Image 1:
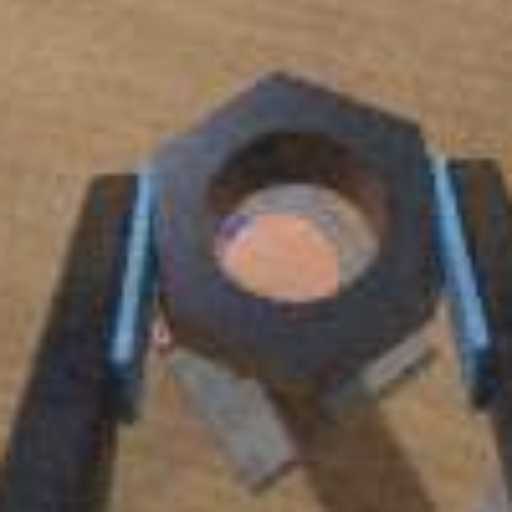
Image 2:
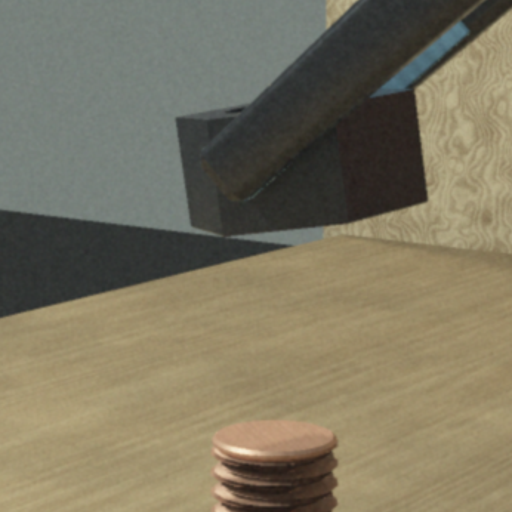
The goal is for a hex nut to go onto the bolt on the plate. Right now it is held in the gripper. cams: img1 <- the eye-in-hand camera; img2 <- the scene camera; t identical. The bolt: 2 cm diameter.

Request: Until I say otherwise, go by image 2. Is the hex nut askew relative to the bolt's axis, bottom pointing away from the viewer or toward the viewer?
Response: Toward
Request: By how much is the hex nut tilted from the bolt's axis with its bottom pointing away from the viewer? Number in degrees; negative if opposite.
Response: -2
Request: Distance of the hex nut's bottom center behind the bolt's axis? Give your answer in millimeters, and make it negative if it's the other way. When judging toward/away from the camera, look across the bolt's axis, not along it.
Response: 1.2
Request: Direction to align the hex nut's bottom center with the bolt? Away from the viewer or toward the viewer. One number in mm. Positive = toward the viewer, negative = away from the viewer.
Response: 1.2
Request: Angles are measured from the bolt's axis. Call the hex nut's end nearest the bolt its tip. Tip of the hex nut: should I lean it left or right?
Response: Left.
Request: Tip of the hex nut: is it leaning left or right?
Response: Right.
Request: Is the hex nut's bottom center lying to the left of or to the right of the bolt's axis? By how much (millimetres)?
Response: Right, 4.8 mm
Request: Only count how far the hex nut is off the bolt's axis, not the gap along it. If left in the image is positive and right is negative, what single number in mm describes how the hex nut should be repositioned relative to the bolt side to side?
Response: +4.8 mm
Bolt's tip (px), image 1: (280, 273)
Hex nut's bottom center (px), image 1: (296, 260)
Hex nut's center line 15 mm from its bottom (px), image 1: (294, 218)
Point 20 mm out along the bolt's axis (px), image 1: (278, 248)
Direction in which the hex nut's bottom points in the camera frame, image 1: [0.04, 0.48, 0.88]
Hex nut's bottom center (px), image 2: (308, 215)
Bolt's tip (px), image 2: (274, 435)
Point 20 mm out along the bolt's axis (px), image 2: (275, 308)
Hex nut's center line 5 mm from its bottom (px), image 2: (304, 182)
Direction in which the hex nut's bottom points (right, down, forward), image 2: [0.13, 0.98, 0.17]
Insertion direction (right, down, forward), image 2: [-0.02, 0.98, 0.20]
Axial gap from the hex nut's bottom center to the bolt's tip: 34.2 mm
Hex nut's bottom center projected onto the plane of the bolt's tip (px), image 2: (305, 433)
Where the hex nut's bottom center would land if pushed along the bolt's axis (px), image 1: (298, 300)
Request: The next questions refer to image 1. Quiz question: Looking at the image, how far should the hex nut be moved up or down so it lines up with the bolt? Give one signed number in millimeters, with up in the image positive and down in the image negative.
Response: +4.2 mm
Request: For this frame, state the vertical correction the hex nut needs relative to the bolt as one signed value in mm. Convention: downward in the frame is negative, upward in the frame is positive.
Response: +4.2 mm
